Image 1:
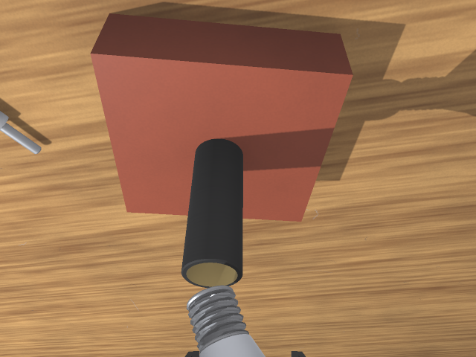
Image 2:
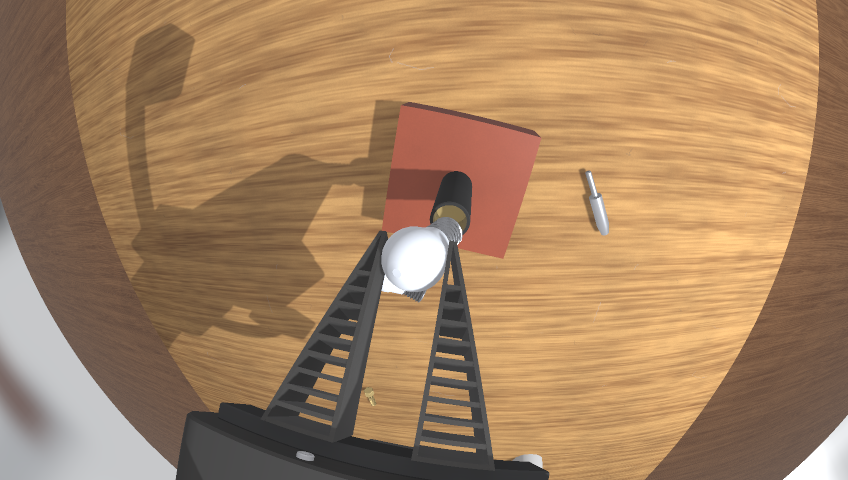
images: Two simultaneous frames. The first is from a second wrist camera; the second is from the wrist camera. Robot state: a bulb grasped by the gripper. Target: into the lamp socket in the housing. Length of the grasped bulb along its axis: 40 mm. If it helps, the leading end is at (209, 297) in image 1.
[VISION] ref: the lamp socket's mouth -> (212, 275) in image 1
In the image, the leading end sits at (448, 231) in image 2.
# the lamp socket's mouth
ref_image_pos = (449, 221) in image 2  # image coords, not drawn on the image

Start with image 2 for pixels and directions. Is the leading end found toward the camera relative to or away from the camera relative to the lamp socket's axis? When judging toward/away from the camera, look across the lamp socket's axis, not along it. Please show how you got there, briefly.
Image 2: leading end at (448, 231), lamp socket at (449, 221)
Image 1: leading end at (209, 297), lamp socket at (212, 275)
Let g be the gap along the axis, d the offset away from image 2's camera, and s the offset to the right in image 2
s ≈ 0.2 mm
In image 2 it looks 4.6 mm out along the axis: 0.42 g + 0.91 d = 4.6
In image 1 it looks 6.0 mm out along the axis: 0.89 g - 0.45 d + 0.02 s = 6.0
Solving: g = 7.5 mm, d = 1.6 mm
=> Away

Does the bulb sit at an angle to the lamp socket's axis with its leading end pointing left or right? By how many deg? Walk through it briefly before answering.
Leading end at (448, 231)
30 mm back along its center line: (412, 260)
If it were straight, that would be at (440, 269)
The difference has a component of 29.5 px left
At about 2.87 px/mm, that's 29.5 / 2.87 = 10.3 mm
Its rear end leans asin(10.3 / 30) = 20° that way, so its leading end points right
=> 20° right

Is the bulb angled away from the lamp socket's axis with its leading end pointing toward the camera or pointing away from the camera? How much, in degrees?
1° away

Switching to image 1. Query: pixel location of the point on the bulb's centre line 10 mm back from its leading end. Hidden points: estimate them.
(220, 332)

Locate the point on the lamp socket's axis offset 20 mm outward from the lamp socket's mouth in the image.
(207, 345)

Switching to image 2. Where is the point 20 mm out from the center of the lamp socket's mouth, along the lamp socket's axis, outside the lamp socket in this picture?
(445, 242)

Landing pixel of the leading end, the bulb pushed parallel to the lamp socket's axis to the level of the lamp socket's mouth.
(449, 224)

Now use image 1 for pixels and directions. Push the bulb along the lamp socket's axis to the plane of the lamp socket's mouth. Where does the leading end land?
(211, 272)

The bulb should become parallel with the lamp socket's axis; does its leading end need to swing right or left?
Right
